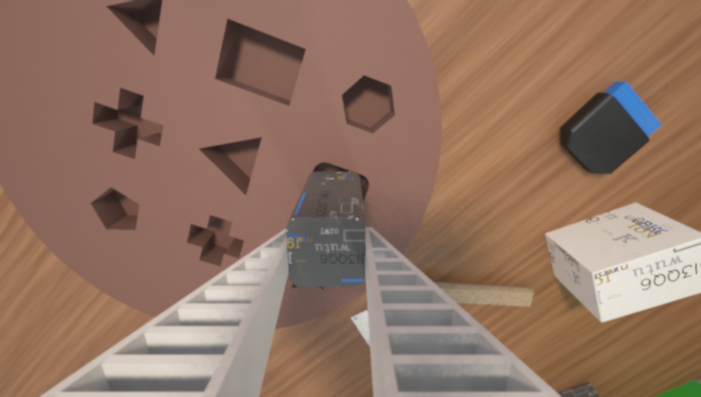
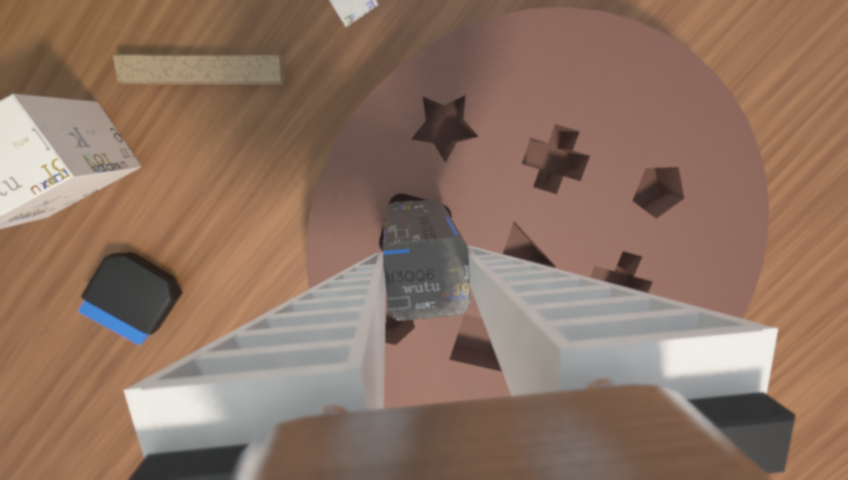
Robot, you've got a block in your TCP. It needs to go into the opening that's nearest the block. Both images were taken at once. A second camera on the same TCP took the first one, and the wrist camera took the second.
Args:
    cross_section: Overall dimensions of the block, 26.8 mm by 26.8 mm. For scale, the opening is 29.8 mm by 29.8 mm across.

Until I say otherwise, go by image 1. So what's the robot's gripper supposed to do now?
Turn the block 20° clockwise, as seen from its rear end. Then guide it straight in.
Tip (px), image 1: (334, 196)
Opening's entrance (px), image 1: (335, 194)
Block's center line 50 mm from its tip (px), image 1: (328, 238)
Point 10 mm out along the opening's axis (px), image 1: (334, 201)
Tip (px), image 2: (416, 229)
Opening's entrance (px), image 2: (415, 229)
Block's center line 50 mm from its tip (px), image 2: (424, 267)
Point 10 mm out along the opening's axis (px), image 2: (416, 234)
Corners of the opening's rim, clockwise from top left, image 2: (392, 190), (455, 207), (436, 267), (375, 251)
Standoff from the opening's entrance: 1.7 mm
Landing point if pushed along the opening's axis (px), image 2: (416, 228)
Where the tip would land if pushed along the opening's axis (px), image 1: (334, 195)

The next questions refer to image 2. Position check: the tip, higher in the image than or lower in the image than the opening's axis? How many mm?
Higher, 0.5 mm
